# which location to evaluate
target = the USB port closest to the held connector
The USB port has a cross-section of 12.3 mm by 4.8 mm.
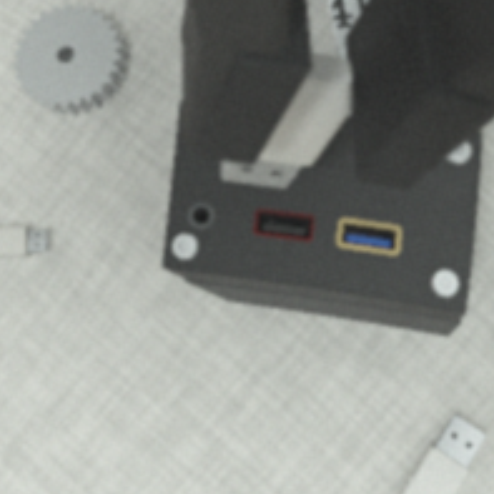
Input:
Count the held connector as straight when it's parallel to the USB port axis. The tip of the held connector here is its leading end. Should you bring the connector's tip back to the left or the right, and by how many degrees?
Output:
The right, 23.9°
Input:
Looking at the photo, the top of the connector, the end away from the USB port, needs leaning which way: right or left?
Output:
left
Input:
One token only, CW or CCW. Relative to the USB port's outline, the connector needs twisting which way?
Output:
CW
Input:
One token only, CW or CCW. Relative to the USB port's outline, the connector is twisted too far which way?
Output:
CCW
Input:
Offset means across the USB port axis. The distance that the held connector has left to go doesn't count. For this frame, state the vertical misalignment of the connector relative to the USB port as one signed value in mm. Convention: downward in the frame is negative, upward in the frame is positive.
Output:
+2 mm
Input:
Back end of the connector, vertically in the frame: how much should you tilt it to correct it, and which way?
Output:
12.3°, down
